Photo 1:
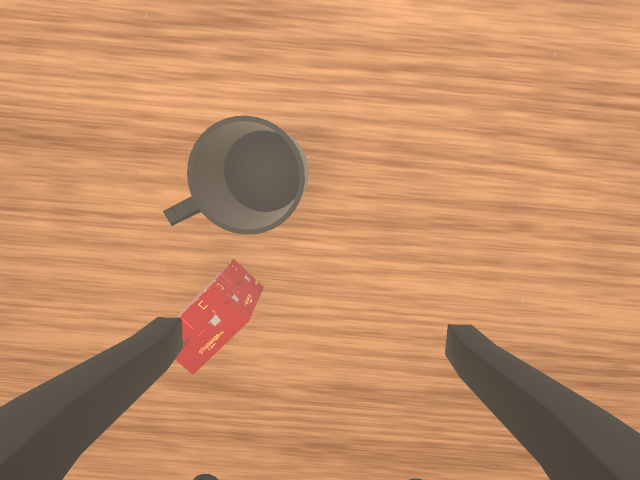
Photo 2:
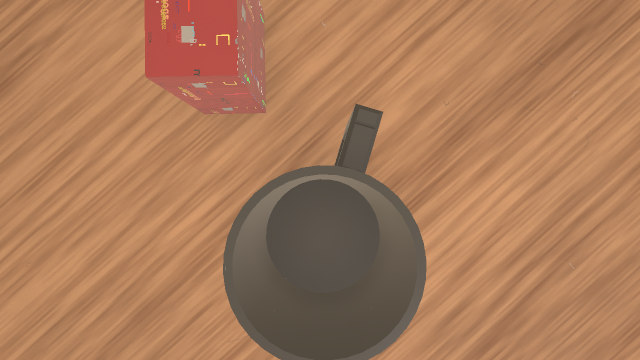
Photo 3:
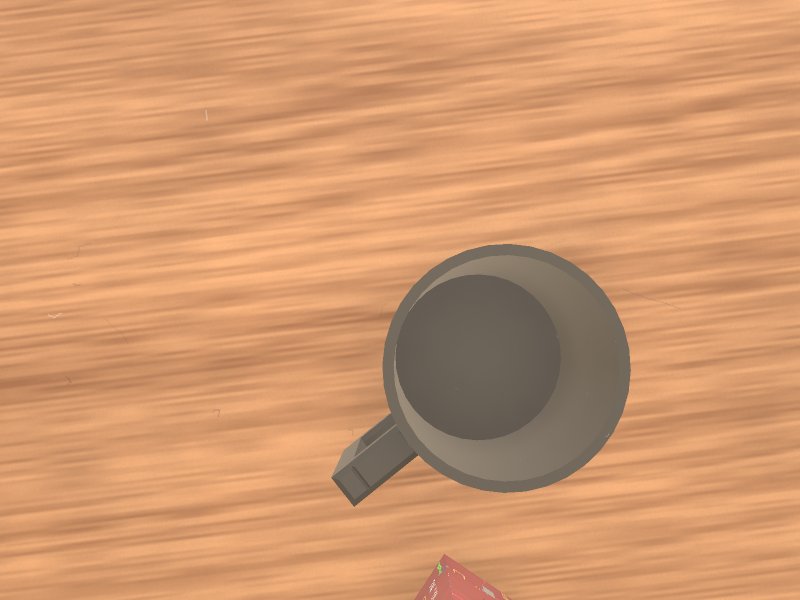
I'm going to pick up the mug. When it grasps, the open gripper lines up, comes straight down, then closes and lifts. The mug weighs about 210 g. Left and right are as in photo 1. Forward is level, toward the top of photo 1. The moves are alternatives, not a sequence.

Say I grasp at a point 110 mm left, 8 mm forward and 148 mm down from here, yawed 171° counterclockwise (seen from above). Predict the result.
The fingers miss it, and close on air.

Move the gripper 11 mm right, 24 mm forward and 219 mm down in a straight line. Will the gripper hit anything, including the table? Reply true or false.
true

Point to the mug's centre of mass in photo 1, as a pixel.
(251, 177)

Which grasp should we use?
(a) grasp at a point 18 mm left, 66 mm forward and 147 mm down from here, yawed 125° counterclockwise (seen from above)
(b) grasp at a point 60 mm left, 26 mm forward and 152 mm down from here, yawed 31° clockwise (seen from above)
(b)

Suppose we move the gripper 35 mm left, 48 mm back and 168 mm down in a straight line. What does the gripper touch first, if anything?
The box

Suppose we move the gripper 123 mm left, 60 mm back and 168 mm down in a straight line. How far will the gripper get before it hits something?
About 181 mm

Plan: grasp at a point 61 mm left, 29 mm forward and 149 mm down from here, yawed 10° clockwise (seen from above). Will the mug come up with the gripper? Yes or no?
Yes

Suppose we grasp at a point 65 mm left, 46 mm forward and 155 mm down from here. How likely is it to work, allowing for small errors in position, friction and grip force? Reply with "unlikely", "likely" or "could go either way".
unlikely

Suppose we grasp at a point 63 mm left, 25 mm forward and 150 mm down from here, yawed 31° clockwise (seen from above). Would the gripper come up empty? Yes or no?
No

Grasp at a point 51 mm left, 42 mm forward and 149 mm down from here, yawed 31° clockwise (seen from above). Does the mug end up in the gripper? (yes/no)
yes

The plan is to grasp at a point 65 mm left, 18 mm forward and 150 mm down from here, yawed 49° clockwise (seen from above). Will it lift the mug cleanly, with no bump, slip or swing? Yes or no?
Yes

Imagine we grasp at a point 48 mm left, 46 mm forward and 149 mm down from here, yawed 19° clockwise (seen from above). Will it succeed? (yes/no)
yes
